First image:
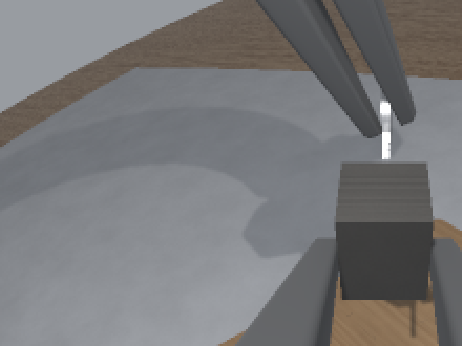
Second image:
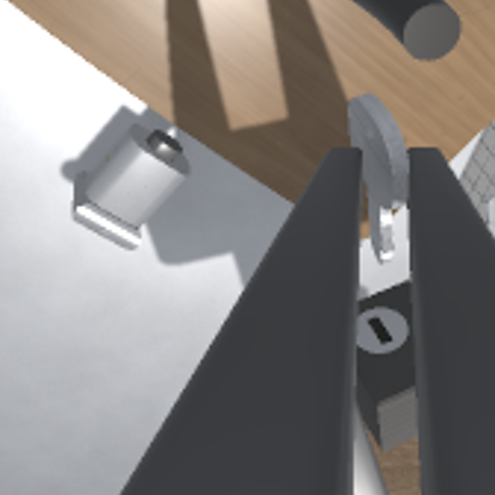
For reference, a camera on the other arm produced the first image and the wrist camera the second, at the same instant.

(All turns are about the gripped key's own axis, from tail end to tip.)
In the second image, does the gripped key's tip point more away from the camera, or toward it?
Away

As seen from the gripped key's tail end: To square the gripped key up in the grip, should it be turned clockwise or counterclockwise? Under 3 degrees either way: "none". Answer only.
Clockwise

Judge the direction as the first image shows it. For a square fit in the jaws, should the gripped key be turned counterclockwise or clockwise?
Counterclockwise

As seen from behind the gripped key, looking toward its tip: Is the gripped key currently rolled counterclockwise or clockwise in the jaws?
Counterclockwise

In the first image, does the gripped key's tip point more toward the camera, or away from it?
Toward

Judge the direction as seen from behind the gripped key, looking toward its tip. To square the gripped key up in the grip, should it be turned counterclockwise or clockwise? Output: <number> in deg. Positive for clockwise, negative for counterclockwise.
25
